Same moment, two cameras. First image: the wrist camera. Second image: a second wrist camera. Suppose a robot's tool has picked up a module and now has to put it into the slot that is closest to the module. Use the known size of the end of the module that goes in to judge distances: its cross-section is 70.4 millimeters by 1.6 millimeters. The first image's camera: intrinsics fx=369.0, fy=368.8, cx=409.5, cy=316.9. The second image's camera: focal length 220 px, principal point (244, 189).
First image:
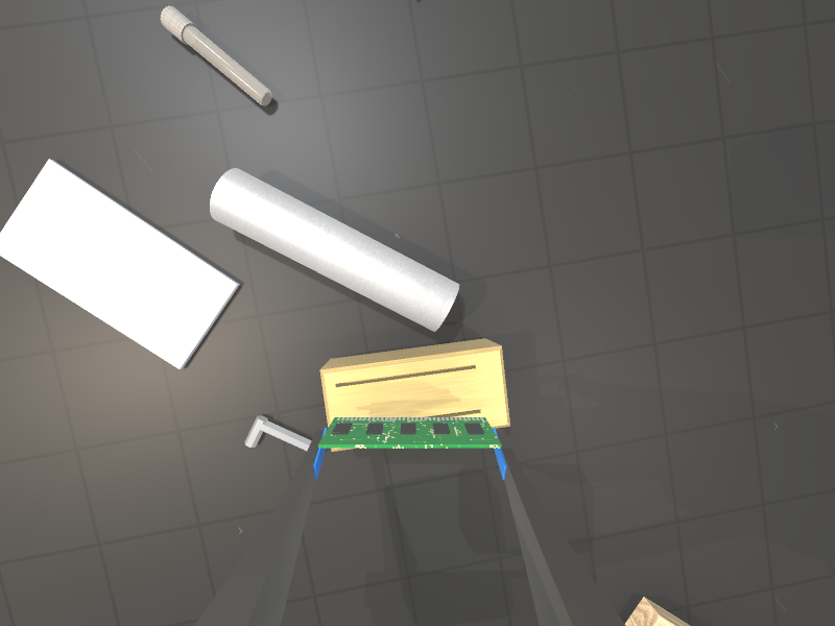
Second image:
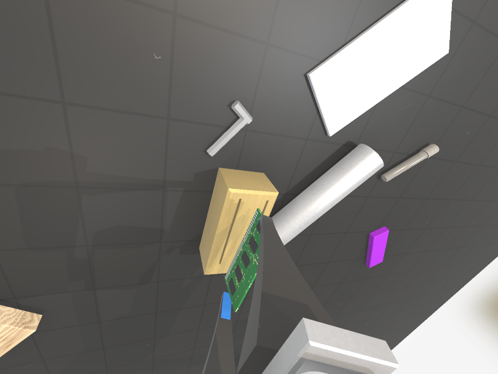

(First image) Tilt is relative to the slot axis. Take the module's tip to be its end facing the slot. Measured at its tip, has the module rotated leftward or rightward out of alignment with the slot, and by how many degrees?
Rightward, 3°
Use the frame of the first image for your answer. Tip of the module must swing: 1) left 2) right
1
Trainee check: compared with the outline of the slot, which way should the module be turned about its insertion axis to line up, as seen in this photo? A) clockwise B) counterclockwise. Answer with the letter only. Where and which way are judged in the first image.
B
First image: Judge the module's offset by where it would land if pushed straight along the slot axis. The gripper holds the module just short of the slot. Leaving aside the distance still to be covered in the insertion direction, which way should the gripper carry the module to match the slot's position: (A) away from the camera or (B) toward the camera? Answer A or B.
A
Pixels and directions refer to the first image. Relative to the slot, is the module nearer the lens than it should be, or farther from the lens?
Nearer
